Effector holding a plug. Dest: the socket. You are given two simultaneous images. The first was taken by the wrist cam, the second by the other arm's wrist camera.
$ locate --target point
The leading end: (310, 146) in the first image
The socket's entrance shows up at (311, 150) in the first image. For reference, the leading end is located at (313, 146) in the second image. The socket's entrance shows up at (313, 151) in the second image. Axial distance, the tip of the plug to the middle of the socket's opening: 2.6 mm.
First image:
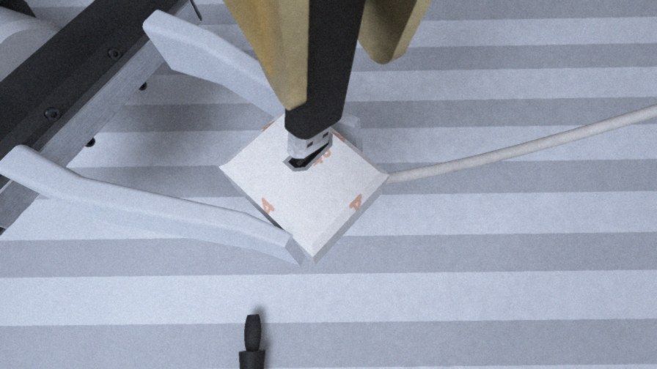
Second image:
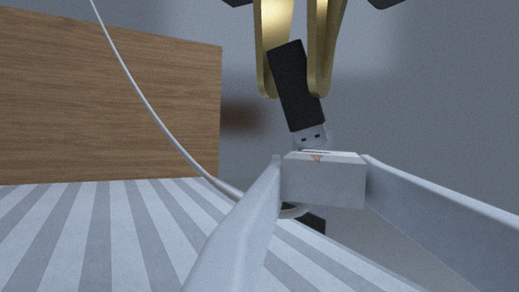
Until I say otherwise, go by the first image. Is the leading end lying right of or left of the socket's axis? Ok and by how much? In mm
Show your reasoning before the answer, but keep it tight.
Leading end at (310, 146), socket at (311, 150)
Gap along the axis ≈ 2.6 mm
Pushed straight in, it lands at (311, 150)
Its miss has a component of 0.0 px left
Scale that way ≈ 3.44 px/mm
Offset = 0.0 / 3.44 = 0.0 mm
Answer: 0.0 mm

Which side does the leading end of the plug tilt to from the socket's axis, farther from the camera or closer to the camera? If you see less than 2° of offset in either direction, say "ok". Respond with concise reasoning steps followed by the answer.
If it were straight, the plug would be seen about 27° from end-on
It's seen about 46° from end-on
Its rear end leans 46 - 27 = 19° farther from the camera, so its leading end points closer to the camera
Answer: closer

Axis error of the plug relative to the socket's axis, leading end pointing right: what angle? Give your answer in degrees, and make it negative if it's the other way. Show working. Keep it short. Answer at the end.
Leading end at (310, 146)
30 mm back along its center line: (323, 46)
If it were straight, that would be at (303, 78)
The difference has a component of 24.4 px right
At about 4.81 px/mm, that's 24.4 / 4.81 = 5.1 mm
Its rear end leans asin(5.1 / 30) = 10° that way, so its leading end points left
Answer: -10

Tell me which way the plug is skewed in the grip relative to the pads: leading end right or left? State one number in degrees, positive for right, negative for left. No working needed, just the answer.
-16
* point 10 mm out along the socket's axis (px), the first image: (309, 133)
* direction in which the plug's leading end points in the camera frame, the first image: [-0.13, 0.63, 0.76]
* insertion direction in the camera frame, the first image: [0.00, 0.35, 0.94]
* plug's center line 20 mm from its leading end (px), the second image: (300, 103)
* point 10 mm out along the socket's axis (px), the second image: (314, 129)
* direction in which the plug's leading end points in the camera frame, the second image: [0.30, 0.95, 0.08]
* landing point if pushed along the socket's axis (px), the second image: (313, 151)

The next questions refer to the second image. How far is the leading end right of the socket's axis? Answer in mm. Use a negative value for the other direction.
0.0
